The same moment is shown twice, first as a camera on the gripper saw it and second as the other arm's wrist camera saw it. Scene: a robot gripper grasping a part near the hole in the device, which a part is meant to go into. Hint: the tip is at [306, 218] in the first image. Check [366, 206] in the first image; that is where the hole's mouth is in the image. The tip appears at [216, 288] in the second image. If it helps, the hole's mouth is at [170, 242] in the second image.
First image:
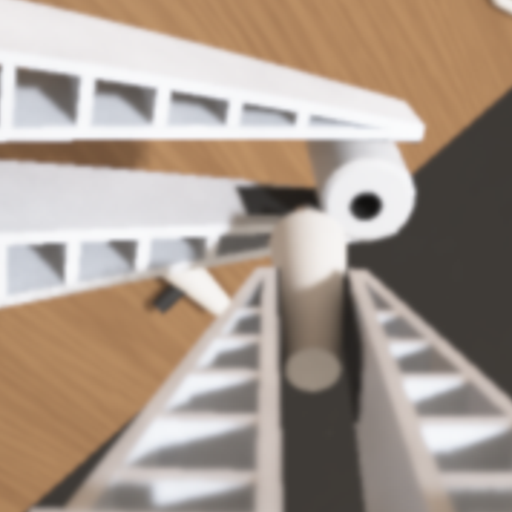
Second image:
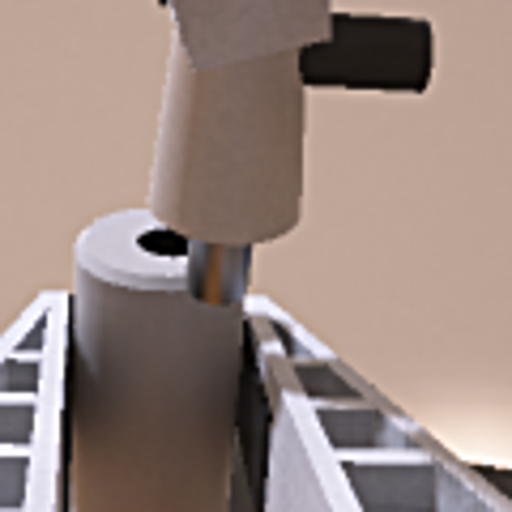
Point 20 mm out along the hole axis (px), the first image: [384, 263]
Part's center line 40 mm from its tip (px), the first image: [312, 348]
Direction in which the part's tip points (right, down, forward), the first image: [0.00, -0.58, 0.82]
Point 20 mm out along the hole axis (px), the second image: [179, 53]
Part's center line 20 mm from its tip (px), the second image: [234, 95]
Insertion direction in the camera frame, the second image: [-0.02, 0.87, 0.49]
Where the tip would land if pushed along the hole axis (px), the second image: [216, 294]
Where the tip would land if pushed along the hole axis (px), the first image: [306, 217]
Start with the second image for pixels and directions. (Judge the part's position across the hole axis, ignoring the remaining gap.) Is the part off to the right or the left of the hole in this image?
The right
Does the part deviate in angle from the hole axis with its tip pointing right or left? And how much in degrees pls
Left, 1°
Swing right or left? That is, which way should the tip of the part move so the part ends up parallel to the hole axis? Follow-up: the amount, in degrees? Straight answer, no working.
Right, 1°
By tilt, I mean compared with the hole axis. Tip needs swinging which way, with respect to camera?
Toward the camera.
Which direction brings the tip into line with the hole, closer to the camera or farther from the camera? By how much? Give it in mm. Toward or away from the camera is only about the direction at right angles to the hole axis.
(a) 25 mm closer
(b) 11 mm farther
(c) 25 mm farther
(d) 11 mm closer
b
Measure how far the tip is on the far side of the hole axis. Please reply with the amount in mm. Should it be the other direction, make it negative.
-11
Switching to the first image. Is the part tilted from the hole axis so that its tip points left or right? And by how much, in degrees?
Right, 5°
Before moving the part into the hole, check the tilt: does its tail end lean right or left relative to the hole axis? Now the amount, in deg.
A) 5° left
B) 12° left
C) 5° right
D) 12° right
A
